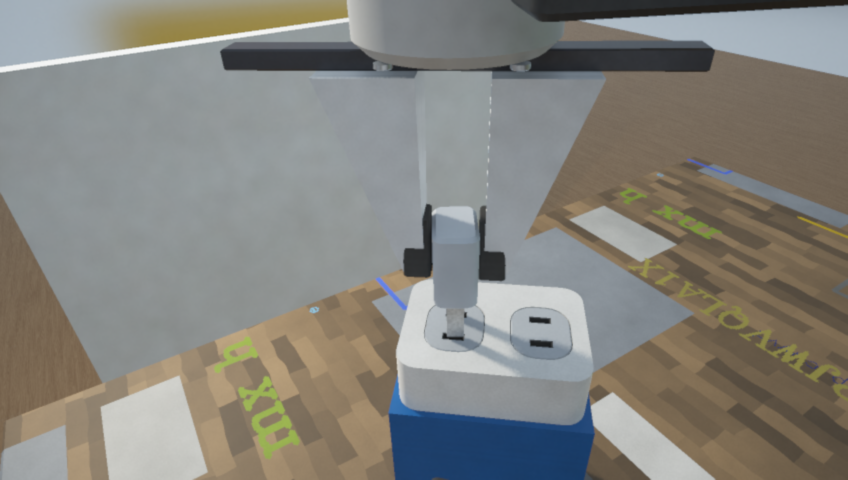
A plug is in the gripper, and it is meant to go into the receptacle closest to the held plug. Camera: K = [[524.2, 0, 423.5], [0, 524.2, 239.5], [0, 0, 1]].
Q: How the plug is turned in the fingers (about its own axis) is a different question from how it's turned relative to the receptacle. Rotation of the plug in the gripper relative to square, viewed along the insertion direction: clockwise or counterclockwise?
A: Counterclockwise

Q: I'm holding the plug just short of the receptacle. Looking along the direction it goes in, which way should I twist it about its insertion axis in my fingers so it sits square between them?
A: Clockwise

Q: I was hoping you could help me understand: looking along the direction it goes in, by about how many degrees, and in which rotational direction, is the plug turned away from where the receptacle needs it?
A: 8° counterclockwise
